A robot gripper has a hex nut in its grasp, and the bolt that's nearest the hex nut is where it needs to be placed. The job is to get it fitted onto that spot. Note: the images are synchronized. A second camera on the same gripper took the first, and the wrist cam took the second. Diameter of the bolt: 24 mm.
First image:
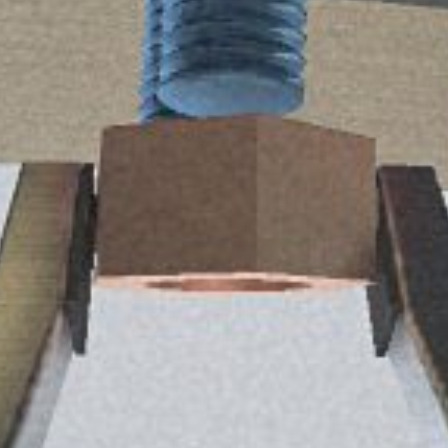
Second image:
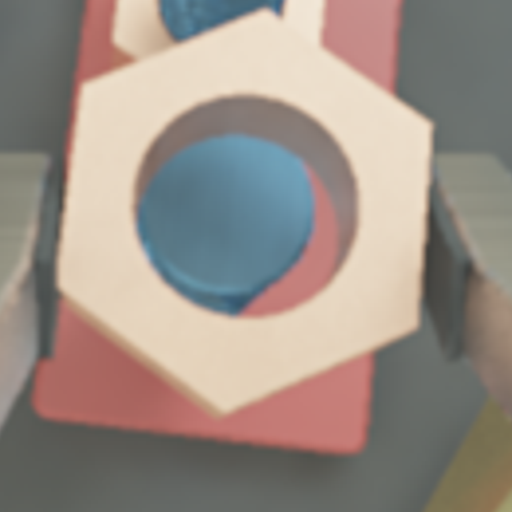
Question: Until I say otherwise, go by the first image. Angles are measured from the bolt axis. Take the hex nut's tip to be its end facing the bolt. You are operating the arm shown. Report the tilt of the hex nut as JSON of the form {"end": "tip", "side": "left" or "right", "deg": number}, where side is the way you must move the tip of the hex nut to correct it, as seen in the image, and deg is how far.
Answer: {"end": "tip", "side": "right", "deg": 2}
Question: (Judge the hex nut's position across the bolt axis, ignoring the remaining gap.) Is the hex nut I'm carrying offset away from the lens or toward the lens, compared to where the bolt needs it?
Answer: It's offset toward the lens.
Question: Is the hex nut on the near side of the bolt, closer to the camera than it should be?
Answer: Yes
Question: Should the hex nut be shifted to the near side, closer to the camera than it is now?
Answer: No
